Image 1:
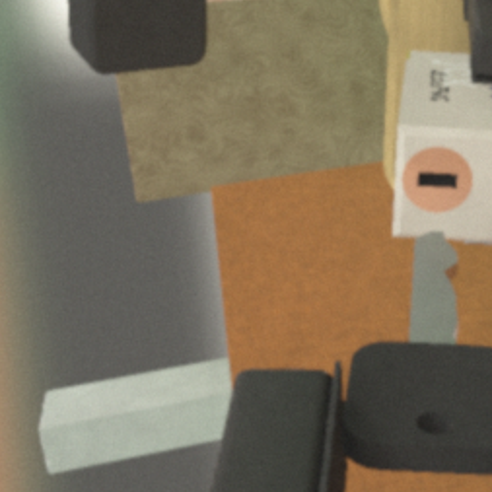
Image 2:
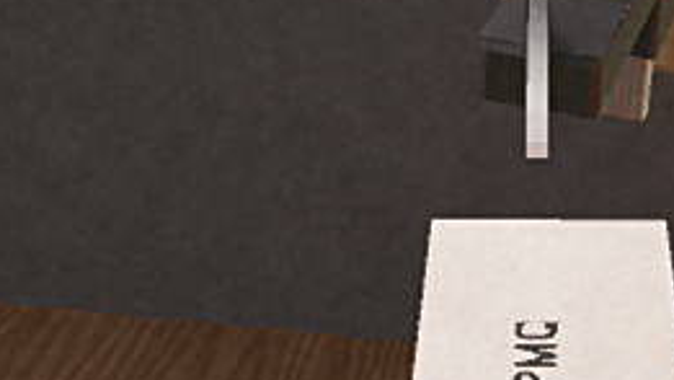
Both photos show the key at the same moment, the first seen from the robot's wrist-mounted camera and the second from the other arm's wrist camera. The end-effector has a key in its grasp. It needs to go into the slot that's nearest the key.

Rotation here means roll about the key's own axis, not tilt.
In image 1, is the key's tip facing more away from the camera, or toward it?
Away

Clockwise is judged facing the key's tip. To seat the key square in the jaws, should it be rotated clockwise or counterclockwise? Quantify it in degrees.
Clockwise, 3 deg

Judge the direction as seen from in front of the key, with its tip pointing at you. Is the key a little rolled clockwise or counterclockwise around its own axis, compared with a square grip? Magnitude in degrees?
Counterclockwise, 3 deg

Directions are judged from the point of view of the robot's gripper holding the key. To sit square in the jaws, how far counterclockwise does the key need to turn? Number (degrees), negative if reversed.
3
